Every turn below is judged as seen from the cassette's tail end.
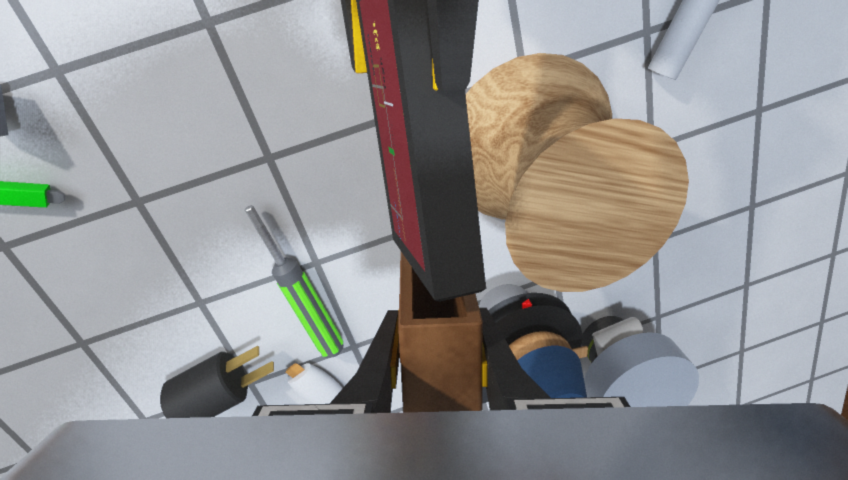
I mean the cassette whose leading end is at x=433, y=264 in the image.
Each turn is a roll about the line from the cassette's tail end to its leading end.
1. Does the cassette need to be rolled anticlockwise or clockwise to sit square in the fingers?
Anticlockwise
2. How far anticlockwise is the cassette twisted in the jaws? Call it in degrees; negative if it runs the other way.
-9
